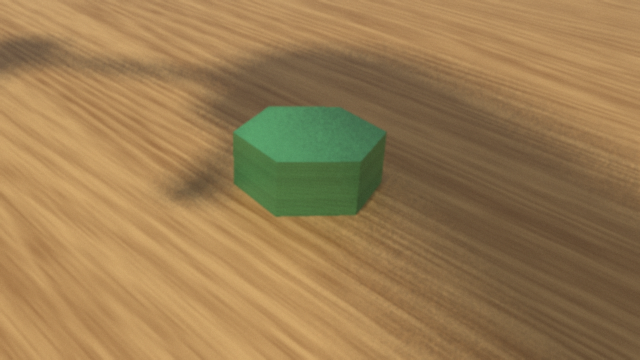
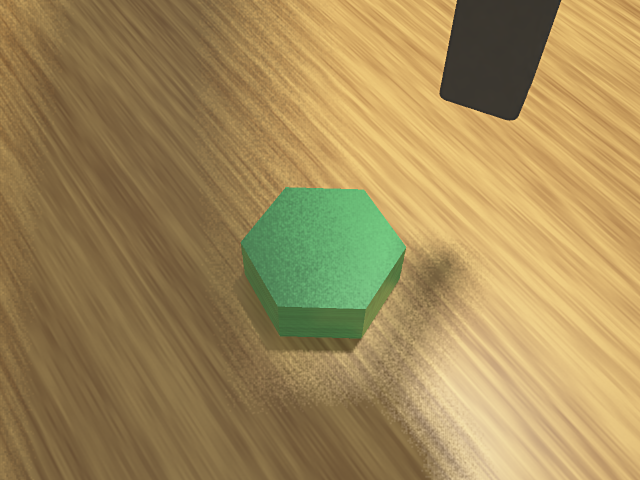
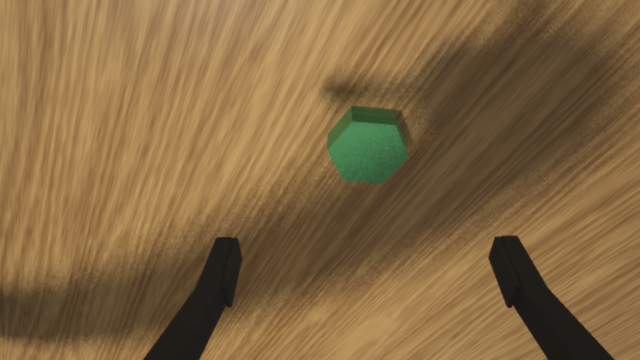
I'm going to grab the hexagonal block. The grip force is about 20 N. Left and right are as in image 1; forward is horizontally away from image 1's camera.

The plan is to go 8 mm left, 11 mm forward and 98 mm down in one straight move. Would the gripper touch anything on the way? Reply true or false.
false
